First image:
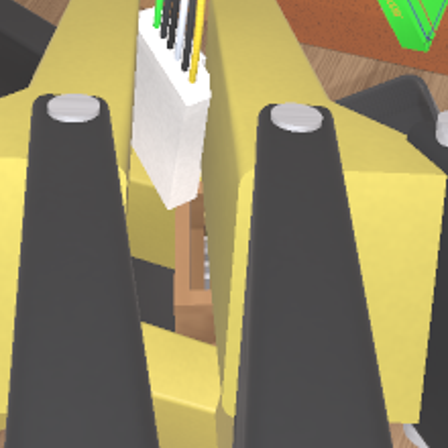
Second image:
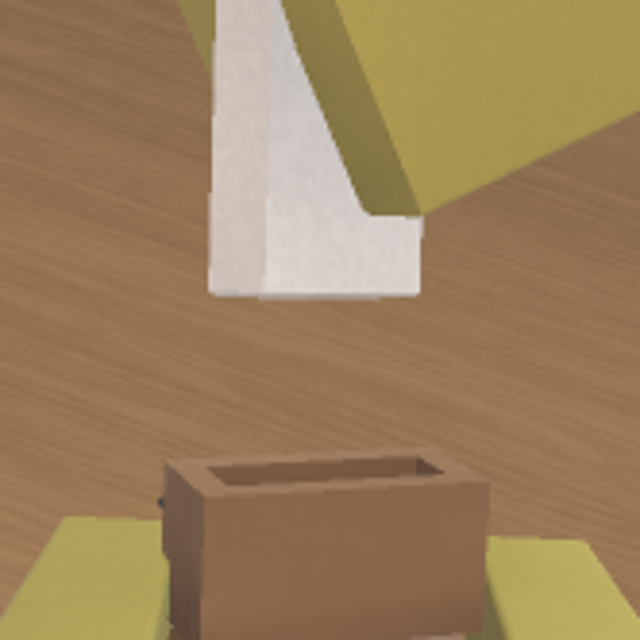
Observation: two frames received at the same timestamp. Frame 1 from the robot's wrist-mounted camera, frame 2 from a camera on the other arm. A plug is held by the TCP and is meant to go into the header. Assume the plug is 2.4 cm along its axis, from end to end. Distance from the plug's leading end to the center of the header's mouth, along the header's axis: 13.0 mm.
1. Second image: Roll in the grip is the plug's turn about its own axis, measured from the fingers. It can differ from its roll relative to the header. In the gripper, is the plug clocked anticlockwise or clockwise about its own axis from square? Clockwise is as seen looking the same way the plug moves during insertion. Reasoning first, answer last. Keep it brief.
Across its tip, its midline runs from (291, 295) to (346, 298)
Square in the fingers, that would run from (305, 295) to (331, 297)
So it's rolled about 29° anticlockwise
=> Anticlockwise

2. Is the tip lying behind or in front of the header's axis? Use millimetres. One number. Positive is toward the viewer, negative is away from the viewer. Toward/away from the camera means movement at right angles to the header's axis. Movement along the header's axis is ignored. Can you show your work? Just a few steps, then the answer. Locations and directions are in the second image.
The second image: tip at (318, 296), header at (326, 470)
The first image: tip at (157, 162), header at (206, 238)
Let g be the gap along the axis, d the offset away from the second image's camera, and s the offset to the right in the second image
s ≈ -1.0 mm
In the second image it looks 10.7 mm out along the axis: 0.97 g + 0.25 d = 10.7
In the first image it looks -7.0 mm across the axis (right is positive): 0.93 d - 0.36 s = -7.0
Solving: g = 13.1 mm, d = -7.9 mm
=> 7.9

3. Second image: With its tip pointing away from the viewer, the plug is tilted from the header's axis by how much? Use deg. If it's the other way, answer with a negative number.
-7

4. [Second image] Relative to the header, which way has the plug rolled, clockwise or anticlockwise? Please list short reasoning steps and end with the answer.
Across its tip, its midline runs from (291, 295) to (346, 298)
Matched to the header, that would run from (305, 295) to (331, 297)
So it's rolled about 29° anticlockwise
=> Anticlockwise

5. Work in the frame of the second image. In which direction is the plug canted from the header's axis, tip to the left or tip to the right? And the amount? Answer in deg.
1° right

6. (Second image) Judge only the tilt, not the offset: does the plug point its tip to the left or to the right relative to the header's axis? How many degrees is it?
1° right
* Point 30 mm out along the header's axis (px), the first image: (204, 105)
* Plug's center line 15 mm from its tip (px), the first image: (167, 96)
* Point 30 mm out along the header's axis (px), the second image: (347, 24)
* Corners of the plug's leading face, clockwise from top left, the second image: (208, 295), (365, 295), (419, 297), (264, 298)
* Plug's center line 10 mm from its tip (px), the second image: (322, 136)
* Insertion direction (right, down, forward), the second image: [-0.05, 0.99, 0.11]
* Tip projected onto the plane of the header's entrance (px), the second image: (309, 501)
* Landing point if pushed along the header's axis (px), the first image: (160, 216)

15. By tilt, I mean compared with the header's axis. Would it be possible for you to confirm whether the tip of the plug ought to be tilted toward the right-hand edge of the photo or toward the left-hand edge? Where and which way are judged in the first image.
It ought to be tilted toward the right-hand edge.

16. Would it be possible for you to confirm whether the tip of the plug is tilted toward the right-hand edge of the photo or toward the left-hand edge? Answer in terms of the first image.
It is tilted toward the left-hand edge.
